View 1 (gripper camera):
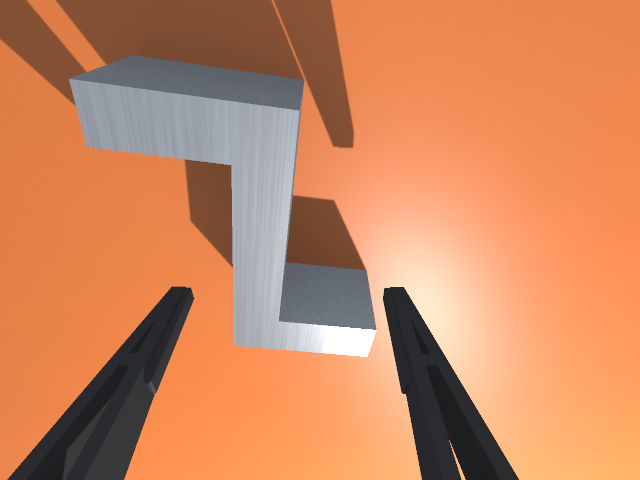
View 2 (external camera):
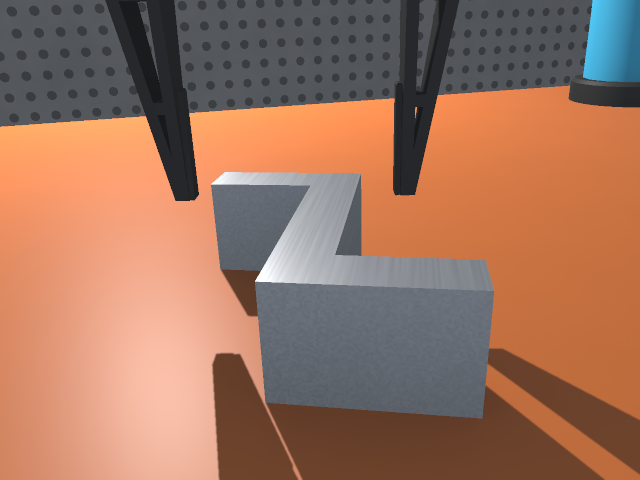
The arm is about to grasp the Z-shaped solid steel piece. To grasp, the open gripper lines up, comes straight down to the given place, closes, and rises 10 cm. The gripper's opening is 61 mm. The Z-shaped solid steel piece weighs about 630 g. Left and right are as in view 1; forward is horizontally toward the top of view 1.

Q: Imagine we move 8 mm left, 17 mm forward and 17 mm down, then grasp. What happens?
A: It's held firmly, and lifts cleanly.

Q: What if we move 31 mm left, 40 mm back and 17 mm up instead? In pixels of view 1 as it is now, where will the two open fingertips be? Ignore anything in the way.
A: (114, 411) and (290, 411)

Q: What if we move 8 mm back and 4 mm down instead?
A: (201, 302) and (379, 302)
